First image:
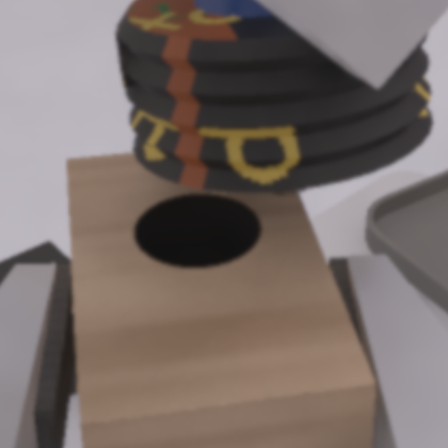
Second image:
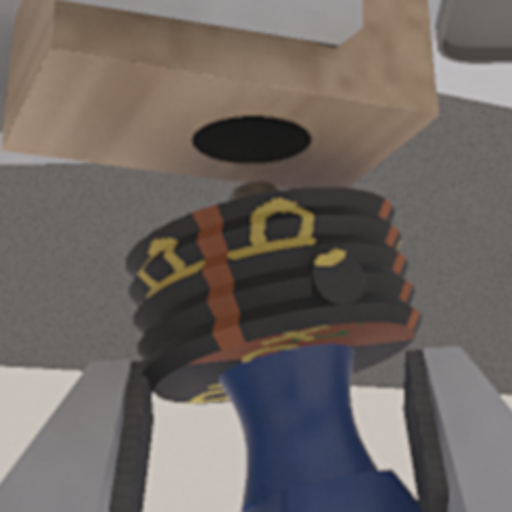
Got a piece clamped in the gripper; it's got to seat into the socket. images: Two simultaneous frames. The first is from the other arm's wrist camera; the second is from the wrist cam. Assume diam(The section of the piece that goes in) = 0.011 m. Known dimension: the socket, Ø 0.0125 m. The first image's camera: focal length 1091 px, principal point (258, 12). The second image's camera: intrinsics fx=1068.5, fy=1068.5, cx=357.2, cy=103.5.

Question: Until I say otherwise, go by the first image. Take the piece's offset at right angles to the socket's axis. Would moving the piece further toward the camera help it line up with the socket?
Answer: Yes

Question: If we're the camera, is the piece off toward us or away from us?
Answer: away from us

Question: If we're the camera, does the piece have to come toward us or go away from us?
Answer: toward us

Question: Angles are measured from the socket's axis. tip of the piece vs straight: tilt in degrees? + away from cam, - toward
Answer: -8°

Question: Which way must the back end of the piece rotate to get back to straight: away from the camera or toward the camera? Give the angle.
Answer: Toward the camera, 8°

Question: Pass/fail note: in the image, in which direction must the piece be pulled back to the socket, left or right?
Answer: Left

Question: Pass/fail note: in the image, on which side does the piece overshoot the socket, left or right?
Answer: Right

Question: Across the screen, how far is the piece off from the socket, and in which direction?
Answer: 9.0 mm to the right

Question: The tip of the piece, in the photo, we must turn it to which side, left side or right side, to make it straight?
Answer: left

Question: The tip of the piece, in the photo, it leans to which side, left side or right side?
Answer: right
